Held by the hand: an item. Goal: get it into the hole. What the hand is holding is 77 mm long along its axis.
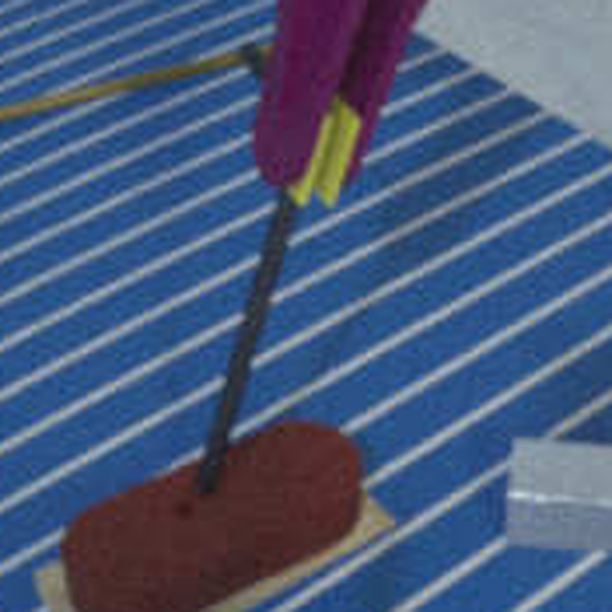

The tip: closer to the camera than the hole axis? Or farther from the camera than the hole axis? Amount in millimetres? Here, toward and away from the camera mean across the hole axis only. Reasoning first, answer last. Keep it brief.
Tip at x=203, y=491, hole at x=184, y=507
Gap along the axis ≈ 2.7 mm
Pushed straight in, it lands at x=204, y=501
Its miss has a component of 4.7 px farther from the camera
Scale that way ≈ 3.97 px/mm
Offset = 4.7 / 3.97 = 1.2 mm
Answer: 1.2 mm farther
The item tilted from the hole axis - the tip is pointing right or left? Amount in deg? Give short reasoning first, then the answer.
Tip at x=203, y=491
50 mm back along its center line: x=270, y=261
If it were straight, that would be at x=190, y=271
The difference has a component of 81.6 px right
At about 6.23 px/mm, that's 81.6 / 6.23 = 13.1 mm
Its tail end leans asin(13.1 / 50) = 15° that way, so its tip points left
Answer: 15° left
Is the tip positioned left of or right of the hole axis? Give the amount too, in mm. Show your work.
Tip at x=203, y=491, hole at x=184, y=507
Gap along the axis ≈ 2.7 mm
Pushed straight in, it lands at x=204, y=501
Its miss has a component of 20.1 px right
Scale that way ≈ 5.44 px/mm
Offset = 20.1 / 5.44 = 3.7 mm
Answer: 3.7 mm right
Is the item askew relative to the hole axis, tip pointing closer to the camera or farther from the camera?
closer
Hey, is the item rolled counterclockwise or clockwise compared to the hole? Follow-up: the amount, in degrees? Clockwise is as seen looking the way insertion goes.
Hard to tell from this view: somewhere between 47° clockwise and 5° counterclockwise. A closer look or another angle would help.
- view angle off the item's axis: 51°
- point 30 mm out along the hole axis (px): x=174, y=385
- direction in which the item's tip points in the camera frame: [-0.31, 0.78, 0.55]
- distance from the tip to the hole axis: 3.9 mm
